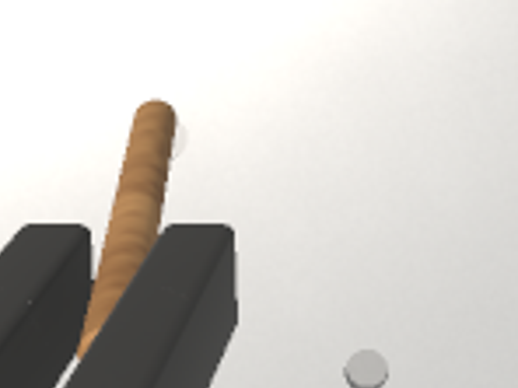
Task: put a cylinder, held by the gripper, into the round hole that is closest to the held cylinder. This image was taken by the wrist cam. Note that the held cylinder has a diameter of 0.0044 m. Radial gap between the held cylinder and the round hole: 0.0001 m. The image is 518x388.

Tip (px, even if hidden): (155, 118)
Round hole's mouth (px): (165, 138)
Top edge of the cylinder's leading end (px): (155, 102)
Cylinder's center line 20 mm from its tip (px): (140, 193)
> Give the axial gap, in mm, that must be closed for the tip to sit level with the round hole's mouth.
Unclear from nearly end-on: roughly 0 to 14 mm. A look from the side would settle it.
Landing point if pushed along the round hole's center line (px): (164, 114)
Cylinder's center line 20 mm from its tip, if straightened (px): (117, 135)
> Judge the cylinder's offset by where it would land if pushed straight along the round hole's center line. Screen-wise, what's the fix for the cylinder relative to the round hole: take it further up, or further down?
Take it further down on the screen.
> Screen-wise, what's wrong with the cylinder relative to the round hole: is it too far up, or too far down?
It's too far up on the screen.
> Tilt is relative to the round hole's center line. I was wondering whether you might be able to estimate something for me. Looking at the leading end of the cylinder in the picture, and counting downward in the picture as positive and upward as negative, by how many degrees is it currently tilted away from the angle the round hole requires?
-16°
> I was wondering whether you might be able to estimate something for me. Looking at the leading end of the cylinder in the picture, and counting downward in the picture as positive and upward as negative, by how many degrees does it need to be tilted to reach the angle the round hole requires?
+16°
